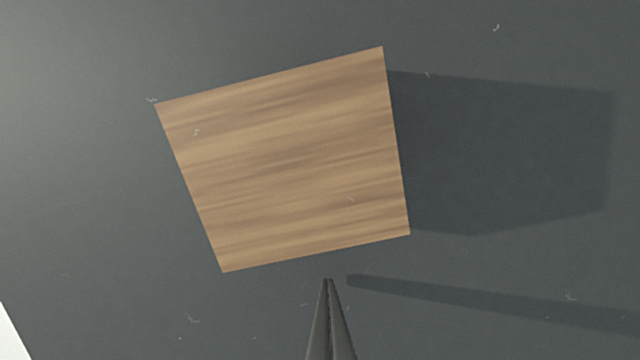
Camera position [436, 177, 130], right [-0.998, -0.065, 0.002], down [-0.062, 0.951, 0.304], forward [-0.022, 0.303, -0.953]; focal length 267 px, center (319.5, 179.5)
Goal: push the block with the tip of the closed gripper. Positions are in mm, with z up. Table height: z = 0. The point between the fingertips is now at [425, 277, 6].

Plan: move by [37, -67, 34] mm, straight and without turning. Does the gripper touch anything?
Yes.

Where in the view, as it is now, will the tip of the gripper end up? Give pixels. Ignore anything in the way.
[240, 184]

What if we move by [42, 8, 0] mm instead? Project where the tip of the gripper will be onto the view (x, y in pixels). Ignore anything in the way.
[251, 290]
